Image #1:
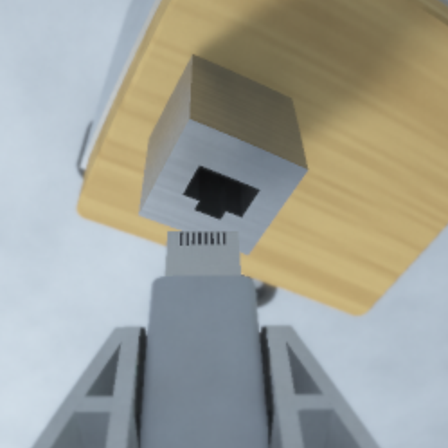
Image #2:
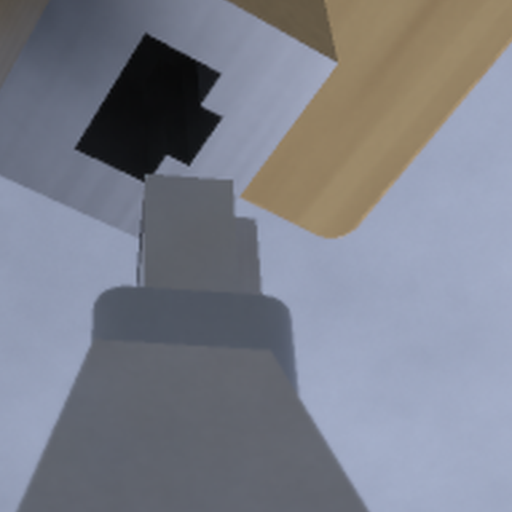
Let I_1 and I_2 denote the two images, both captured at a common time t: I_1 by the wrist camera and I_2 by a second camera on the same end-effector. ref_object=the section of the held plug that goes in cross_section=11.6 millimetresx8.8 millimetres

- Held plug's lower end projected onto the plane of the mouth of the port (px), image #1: (203, 204)
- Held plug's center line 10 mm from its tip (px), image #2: (184, 322)
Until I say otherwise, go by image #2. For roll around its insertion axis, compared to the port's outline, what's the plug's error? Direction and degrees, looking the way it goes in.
Counterclockwise 26°
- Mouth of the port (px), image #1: (221, 192)
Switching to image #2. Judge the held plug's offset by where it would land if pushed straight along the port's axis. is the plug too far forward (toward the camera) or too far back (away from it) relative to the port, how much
too far back, 3.6 mm
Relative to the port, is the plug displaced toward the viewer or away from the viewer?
Away from the viewer
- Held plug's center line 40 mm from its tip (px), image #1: (204, 444)
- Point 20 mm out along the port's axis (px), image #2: (154, 269)
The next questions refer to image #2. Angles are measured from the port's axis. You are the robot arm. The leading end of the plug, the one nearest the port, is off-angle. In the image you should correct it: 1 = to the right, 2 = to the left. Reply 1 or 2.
2
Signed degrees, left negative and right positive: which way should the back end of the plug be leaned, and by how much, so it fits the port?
+2°
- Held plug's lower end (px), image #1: (202, 246)
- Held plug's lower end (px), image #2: (182, 237)
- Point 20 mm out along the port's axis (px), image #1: (223, 265)
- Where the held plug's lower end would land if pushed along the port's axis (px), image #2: (175, 148)
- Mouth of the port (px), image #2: (146, 112)
